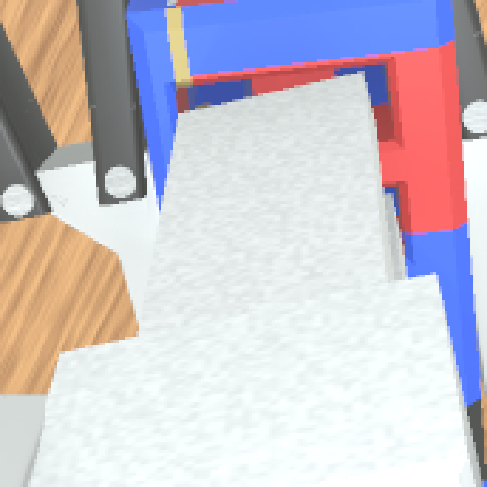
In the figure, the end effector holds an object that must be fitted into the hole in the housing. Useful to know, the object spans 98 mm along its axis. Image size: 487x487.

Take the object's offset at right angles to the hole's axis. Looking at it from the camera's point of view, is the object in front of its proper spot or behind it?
front
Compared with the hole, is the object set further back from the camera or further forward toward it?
Further forward
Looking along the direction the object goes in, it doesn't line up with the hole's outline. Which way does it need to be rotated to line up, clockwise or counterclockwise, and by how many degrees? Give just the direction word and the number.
clockwise 7
